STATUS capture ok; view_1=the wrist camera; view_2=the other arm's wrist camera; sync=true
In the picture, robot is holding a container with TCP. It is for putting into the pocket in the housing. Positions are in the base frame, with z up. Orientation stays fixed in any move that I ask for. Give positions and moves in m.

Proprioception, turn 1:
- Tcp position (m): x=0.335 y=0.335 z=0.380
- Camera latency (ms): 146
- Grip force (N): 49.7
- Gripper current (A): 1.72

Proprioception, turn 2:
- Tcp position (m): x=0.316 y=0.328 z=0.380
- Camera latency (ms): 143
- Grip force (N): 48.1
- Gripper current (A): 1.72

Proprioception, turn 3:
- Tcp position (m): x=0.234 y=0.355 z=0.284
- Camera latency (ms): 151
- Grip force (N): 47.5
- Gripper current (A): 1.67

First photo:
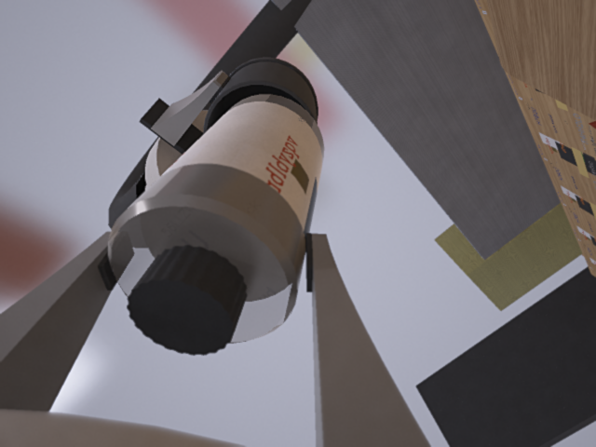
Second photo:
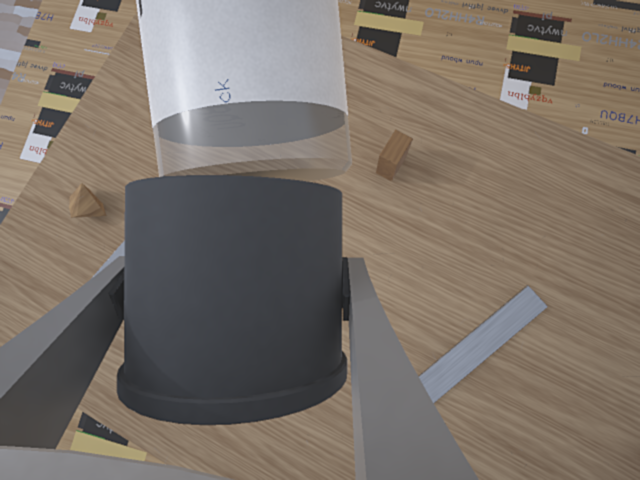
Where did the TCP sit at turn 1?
x=0.335 y=0.335 z=0.380
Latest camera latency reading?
151 ms
